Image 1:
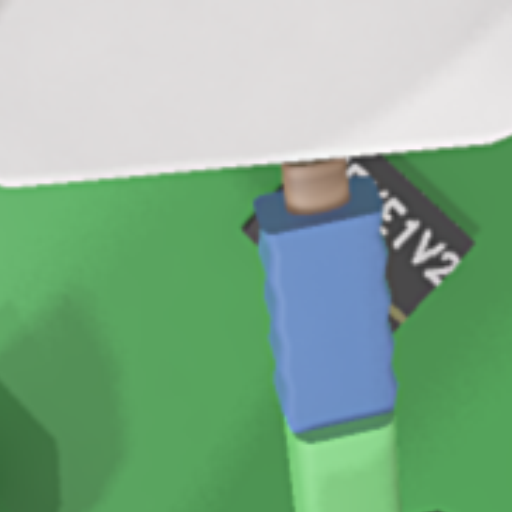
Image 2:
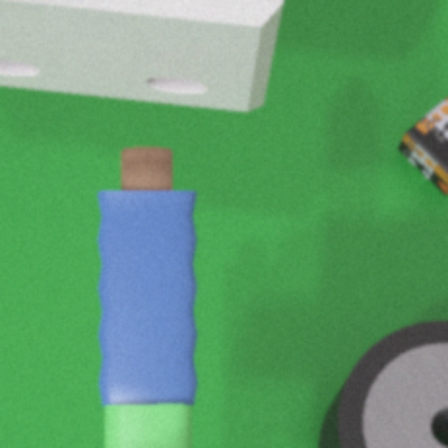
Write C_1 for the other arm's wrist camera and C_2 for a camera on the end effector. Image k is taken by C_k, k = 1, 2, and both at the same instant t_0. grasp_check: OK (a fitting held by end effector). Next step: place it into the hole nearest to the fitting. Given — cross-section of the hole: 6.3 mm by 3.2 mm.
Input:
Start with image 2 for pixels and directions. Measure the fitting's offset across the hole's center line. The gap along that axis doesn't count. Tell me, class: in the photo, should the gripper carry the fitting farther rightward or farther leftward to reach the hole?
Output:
It should carry it farther rightward.
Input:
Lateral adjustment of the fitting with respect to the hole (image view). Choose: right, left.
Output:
Right
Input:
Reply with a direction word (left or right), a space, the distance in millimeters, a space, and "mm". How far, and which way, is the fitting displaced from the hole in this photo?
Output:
left 2.4 mm
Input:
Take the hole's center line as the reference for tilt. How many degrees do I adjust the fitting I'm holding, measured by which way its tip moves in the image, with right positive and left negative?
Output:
7°
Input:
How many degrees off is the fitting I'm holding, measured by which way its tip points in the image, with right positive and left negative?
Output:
-7°
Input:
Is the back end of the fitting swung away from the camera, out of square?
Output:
Yes
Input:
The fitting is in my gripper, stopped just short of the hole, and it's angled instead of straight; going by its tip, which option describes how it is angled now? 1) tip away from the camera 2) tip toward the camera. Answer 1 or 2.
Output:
2
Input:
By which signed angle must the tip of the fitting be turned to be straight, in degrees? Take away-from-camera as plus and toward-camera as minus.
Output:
+8°
